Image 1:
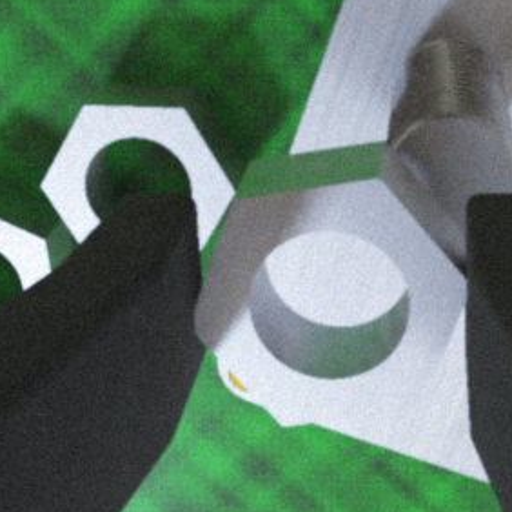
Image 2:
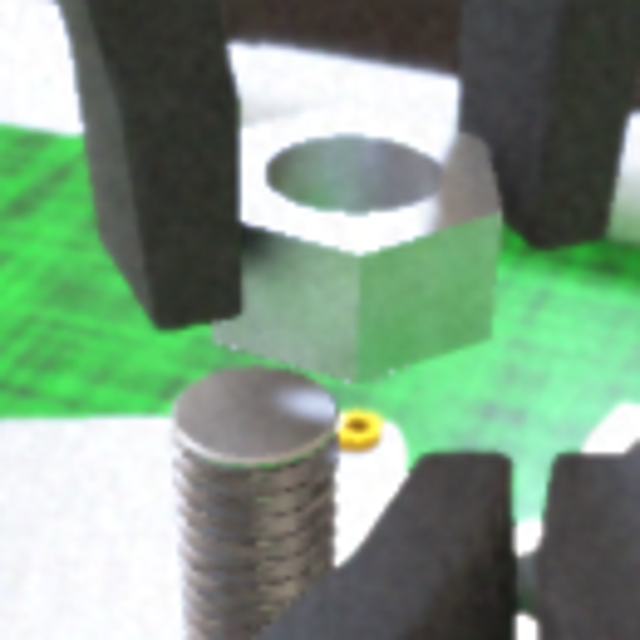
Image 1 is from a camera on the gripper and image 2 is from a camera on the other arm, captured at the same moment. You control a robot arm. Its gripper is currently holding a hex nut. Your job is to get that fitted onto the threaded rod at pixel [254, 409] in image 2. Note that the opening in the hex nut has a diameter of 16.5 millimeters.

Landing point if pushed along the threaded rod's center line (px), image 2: (347, 337)
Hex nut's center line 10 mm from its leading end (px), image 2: (352, 207)
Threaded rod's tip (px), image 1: (451, 180)
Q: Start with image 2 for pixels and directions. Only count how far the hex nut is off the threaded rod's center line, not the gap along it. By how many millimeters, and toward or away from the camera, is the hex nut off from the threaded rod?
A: 12.0 mm away from the camera.
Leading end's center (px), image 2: (348, 300)
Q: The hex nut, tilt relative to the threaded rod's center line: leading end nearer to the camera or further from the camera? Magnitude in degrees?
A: 0°
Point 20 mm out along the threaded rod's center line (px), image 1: (454, 243)
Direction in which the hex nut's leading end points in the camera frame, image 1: [0.01, -0.38, 0.92]
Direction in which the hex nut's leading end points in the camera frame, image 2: [-0.12, 0.77, 0.63]
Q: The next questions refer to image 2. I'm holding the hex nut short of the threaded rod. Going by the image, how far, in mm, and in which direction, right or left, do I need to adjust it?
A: 8.7 mm, left
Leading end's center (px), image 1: (339, 258)
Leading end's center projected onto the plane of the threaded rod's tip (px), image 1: (341, 245)
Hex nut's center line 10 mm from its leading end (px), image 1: (332, 293)
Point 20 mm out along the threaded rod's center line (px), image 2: (252, 214)
